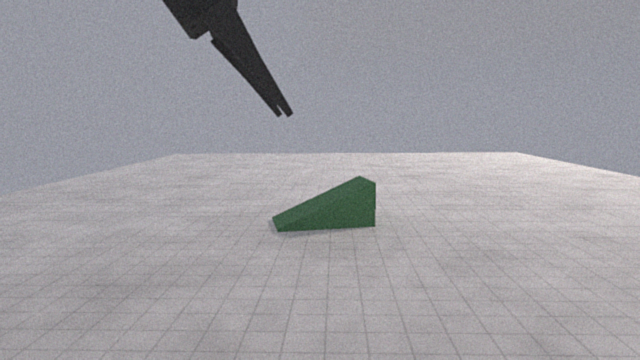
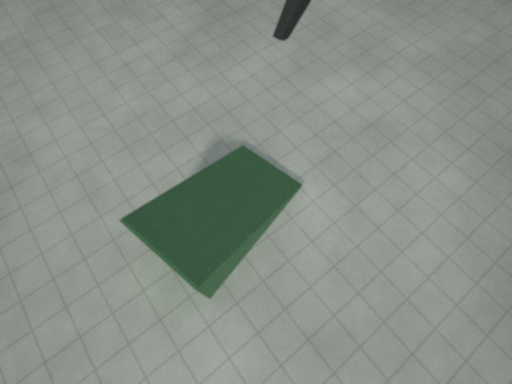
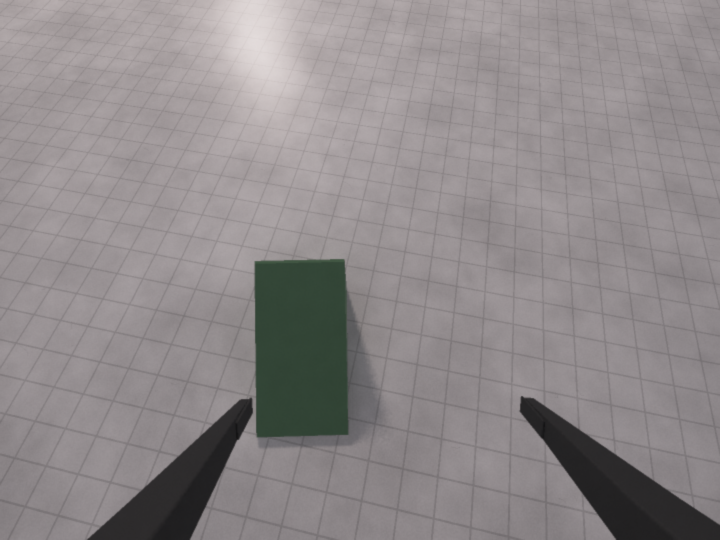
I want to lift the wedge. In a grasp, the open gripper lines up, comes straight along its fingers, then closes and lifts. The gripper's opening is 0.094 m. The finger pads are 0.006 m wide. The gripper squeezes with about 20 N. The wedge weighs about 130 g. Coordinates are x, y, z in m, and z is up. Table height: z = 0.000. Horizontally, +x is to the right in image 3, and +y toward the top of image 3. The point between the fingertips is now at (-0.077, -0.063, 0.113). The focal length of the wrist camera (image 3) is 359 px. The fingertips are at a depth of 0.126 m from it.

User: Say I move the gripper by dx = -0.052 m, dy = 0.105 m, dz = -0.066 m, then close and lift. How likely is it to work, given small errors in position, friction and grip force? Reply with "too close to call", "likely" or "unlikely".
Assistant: unlikely

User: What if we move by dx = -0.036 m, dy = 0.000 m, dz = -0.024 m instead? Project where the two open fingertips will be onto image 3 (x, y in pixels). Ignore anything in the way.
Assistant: (179, 409) and (408, 408)

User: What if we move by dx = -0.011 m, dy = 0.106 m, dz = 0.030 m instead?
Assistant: (240, 120) and (472, 120)
